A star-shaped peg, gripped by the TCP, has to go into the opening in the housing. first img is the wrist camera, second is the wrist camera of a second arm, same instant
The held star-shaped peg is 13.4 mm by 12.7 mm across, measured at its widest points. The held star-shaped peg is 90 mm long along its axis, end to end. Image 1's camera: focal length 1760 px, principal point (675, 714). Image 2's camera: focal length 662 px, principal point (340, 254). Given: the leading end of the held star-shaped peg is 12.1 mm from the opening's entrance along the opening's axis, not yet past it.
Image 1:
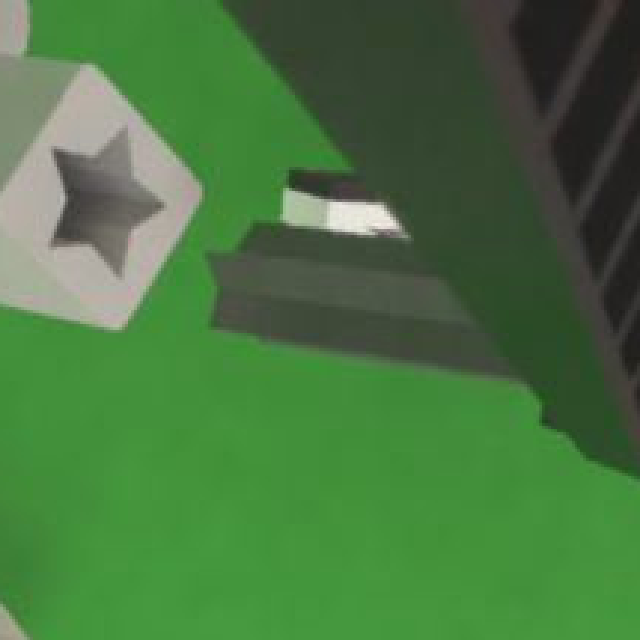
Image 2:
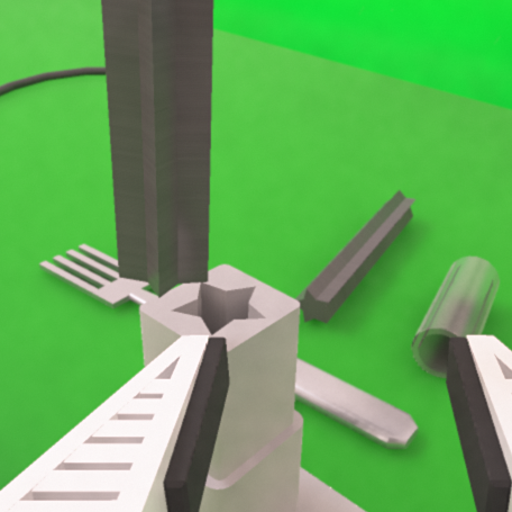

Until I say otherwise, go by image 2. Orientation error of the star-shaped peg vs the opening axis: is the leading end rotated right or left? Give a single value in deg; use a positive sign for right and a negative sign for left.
-2
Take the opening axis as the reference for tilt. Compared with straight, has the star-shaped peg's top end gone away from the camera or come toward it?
Toward
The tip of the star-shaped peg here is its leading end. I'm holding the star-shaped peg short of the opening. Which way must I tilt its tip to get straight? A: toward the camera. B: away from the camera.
A
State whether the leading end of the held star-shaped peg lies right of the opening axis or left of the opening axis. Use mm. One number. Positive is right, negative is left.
-8.8
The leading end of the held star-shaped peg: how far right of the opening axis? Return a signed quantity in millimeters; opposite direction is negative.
-8.8
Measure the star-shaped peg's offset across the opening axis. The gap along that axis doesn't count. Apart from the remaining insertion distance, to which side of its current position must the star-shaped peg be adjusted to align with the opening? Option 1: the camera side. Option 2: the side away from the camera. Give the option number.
2
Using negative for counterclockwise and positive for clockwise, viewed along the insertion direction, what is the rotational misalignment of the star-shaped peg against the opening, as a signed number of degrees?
-7°
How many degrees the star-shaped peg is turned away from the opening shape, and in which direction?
7° counterclockwise
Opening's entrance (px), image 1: (103, 201)
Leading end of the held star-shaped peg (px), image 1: (243, 284)
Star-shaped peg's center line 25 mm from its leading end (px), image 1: (419, 309)
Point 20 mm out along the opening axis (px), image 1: (234, 226)
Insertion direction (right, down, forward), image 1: [-0.83, -0.27, 0.49]
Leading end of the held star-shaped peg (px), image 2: (165, 271)
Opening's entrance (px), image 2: (221, 305)
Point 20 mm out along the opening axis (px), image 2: (220, 204)
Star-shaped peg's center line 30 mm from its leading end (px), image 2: (162, 83)
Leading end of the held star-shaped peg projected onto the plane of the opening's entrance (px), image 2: (169, 334)
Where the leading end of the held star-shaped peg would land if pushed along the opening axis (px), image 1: (168, 268)
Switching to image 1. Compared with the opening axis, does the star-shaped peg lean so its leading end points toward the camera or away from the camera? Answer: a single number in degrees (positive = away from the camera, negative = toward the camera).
-1
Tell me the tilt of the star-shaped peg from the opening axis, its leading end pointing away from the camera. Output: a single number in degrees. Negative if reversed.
-1
